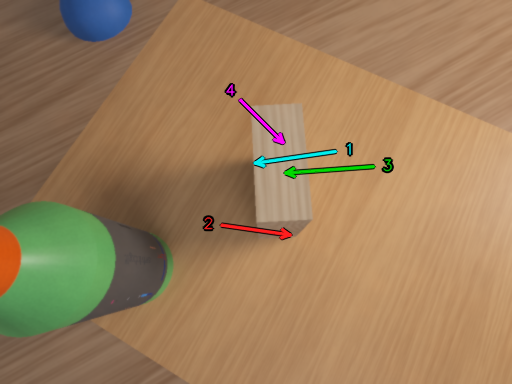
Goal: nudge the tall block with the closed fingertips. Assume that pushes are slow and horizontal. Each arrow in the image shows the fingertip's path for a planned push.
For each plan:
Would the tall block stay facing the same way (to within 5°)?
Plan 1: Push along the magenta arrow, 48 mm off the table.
No
